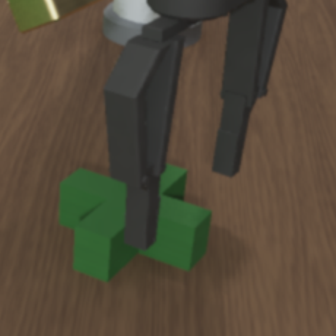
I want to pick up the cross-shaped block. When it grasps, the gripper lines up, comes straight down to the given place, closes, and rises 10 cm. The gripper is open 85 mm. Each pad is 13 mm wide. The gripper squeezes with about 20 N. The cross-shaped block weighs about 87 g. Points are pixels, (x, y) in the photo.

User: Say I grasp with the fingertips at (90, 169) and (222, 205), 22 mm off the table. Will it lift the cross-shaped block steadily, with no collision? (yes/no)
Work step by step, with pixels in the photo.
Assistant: Way in: clear.
The fingers overlap it by 6 mm from their tips.
Width at the pads: 22 mm
Once gripped, the pads press on it head-on.
Weight: about 87 g
Center of mass: (132, 217), 26 mm horizontally from the middle of where it's gripped
The pads can hold that.
Answer: yes
